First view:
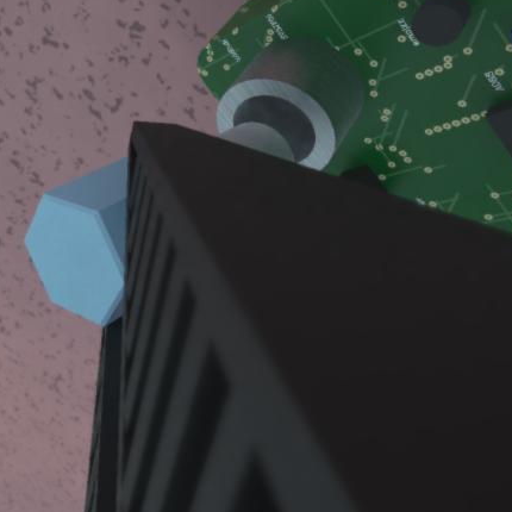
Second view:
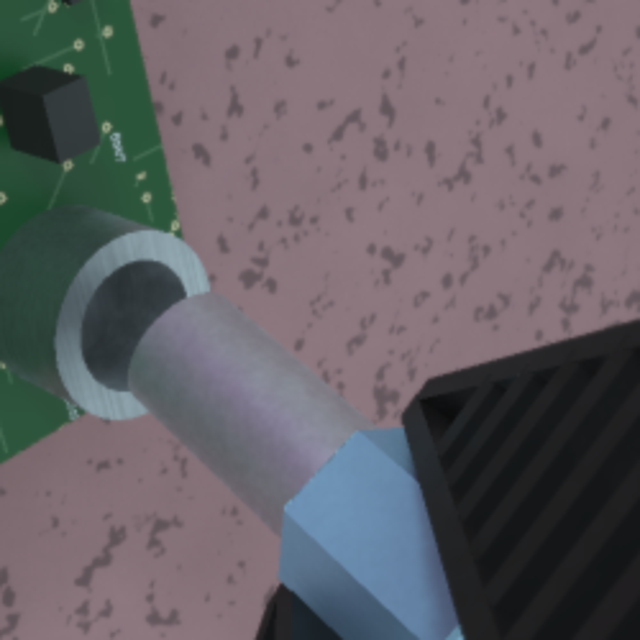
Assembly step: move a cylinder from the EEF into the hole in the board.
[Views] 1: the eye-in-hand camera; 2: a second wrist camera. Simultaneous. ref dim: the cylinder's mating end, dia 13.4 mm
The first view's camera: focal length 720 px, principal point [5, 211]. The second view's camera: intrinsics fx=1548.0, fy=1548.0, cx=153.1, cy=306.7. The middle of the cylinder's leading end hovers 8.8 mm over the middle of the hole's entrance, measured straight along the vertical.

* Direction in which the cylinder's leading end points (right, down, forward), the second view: [-0.60, -0.54, 0.58]
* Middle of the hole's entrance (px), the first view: [272, 130]
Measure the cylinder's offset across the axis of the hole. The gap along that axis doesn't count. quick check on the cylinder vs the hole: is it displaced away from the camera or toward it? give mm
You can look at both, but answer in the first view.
toward the camera, 0.6 mm
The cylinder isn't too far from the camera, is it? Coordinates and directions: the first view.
No, it isn't.
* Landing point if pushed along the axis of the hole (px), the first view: [278, 131]
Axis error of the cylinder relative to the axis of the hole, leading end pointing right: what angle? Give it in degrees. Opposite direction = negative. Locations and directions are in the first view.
15
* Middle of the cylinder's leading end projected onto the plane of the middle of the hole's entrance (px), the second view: [128, 326]
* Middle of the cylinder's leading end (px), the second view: [182, 349]
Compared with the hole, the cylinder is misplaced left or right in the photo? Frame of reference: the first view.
Right
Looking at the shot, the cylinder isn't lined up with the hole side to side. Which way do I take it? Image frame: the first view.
Left
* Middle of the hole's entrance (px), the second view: [136, 326]
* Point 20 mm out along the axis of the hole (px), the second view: [265, 380]
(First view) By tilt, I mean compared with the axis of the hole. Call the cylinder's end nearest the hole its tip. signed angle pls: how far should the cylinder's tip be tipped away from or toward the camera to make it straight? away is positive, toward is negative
-12°
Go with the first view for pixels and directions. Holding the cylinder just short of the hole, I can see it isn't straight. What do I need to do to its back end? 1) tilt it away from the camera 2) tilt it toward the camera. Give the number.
1
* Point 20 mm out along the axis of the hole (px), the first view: [218, 204]
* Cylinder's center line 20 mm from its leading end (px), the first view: [180, 202]
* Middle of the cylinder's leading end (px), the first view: [256, 162]
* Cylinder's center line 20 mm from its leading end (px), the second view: [316, 471]
